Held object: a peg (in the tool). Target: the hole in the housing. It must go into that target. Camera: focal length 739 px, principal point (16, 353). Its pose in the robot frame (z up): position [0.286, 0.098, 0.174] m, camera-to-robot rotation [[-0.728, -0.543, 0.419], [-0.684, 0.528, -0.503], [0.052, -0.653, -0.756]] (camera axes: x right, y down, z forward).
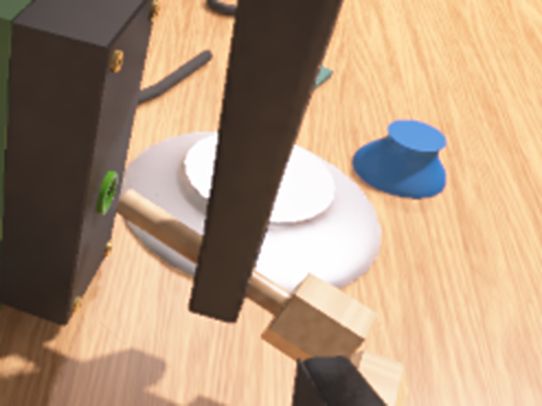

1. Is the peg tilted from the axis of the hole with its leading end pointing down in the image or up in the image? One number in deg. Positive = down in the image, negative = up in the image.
-15
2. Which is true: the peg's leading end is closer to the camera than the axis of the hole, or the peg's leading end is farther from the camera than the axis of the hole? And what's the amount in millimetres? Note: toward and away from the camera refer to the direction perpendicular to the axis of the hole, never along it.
Can't tell exactly from this view: somewhere between 5.0 mm closer and 9.0 mm farther. I'd look again from closer, or from another side.
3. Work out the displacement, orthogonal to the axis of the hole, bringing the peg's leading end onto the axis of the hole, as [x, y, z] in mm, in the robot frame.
[0.4, -1.0, 0.0]
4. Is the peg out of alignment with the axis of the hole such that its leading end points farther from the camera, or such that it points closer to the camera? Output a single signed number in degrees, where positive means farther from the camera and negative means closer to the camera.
2
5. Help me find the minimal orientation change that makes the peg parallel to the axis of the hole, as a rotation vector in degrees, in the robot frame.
[-3, 10, 11]
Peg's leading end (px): (123, 201)
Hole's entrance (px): (110, 194)
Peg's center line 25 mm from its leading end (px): (197, 248)
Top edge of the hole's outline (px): (114, 180)
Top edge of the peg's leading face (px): (130, 189)
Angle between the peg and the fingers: 104°
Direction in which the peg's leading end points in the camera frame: [-0.79, -0.57, 0.20]
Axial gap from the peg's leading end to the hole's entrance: 4.3 mm
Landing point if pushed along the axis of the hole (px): (108, 196)
